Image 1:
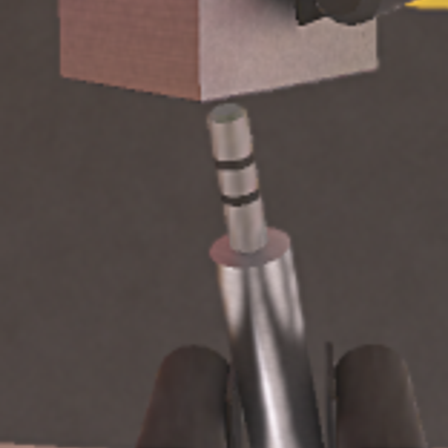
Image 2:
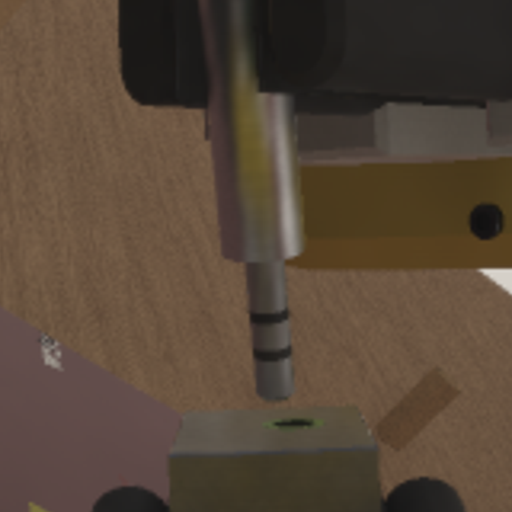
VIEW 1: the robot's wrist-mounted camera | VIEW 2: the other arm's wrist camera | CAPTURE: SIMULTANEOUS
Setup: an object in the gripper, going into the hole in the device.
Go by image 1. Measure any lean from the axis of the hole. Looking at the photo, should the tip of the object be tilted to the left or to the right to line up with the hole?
To the right.
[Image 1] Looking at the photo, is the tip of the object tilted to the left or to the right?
To the left.
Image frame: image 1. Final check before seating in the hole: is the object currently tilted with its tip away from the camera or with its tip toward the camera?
It is tilted with its tip 12.4° toward the camera.
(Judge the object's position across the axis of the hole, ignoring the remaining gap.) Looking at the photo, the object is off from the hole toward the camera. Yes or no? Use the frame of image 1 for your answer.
No
